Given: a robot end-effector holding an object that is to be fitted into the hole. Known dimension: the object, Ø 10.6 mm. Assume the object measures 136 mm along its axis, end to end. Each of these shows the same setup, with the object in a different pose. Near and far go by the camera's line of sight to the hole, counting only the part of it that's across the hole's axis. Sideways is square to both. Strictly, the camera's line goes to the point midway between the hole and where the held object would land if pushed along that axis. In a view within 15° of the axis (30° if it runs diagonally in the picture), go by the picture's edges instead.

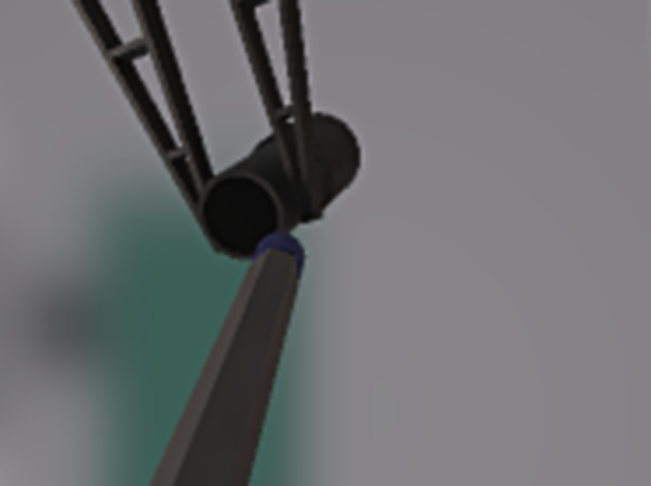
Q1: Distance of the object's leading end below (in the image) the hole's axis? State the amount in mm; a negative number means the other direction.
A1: 6.6
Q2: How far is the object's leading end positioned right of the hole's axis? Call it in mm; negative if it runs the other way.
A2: 10.8
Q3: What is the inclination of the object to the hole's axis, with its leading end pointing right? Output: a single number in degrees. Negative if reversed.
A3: -13
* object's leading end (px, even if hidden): [281, 255]

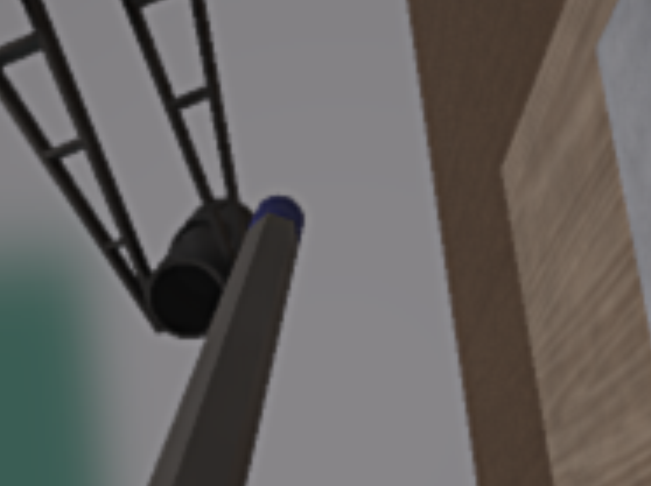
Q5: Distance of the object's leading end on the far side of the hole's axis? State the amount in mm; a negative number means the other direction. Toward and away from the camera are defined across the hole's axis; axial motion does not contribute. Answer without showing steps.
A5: -31.7
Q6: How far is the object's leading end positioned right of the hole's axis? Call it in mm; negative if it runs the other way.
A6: 9.7
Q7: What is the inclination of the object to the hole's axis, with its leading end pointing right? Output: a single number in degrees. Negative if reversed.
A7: -2
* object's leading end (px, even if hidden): [279, 218]
